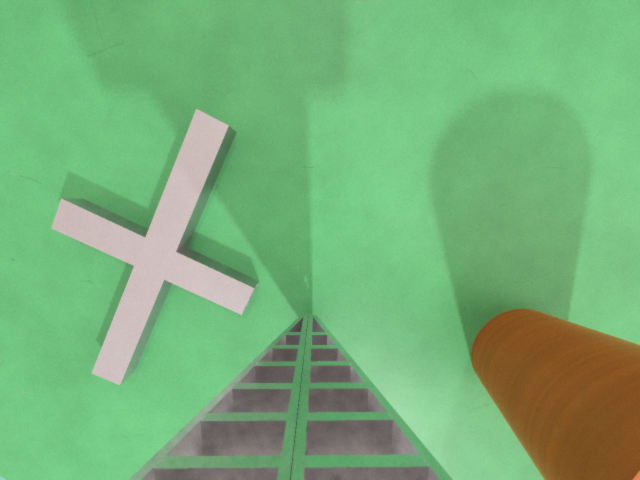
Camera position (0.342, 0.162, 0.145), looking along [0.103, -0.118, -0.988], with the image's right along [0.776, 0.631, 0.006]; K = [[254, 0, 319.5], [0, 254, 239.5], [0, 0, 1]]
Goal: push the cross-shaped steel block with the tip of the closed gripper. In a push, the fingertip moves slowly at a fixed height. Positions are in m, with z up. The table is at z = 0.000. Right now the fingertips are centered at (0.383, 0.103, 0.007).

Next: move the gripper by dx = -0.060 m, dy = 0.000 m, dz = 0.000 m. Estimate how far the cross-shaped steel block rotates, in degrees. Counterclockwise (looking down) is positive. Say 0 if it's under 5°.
13
